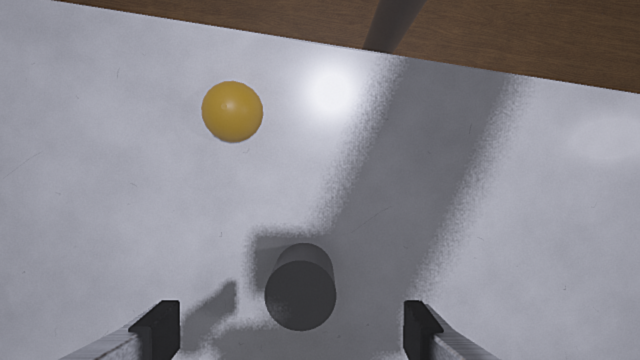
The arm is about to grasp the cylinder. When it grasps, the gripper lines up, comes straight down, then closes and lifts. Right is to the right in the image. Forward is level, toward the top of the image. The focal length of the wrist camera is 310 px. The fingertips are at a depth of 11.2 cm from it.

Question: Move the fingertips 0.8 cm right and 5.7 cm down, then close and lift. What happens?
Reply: The fingers miss it, and close on air.
